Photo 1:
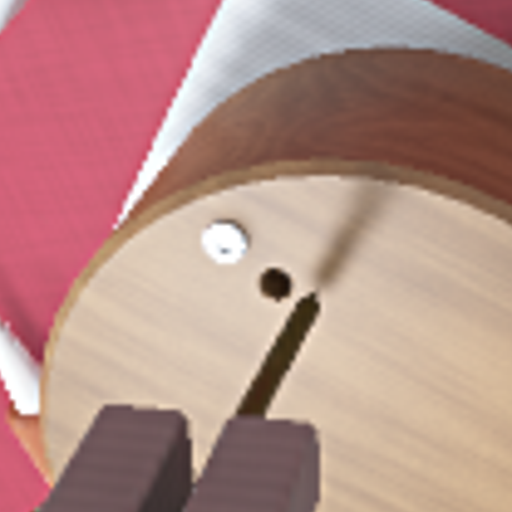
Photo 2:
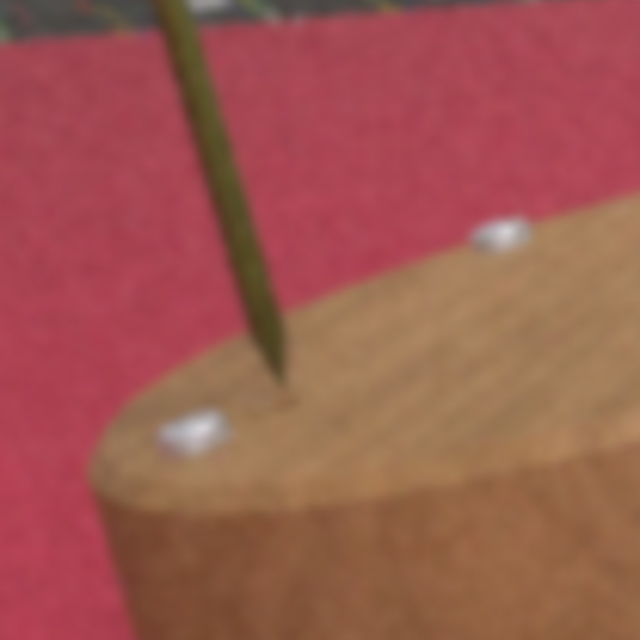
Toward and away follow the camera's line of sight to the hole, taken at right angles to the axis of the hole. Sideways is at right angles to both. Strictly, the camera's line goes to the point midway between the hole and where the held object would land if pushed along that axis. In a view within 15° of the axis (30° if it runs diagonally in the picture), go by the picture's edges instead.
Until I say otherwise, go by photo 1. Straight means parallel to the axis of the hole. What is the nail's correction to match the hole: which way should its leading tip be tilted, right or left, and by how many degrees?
Left, 2 degrees

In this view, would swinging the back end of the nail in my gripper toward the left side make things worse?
Yes

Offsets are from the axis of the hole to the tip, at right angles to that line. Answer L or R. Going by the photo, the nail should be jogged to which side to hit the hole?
L

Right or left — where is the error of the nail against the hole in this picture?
Right
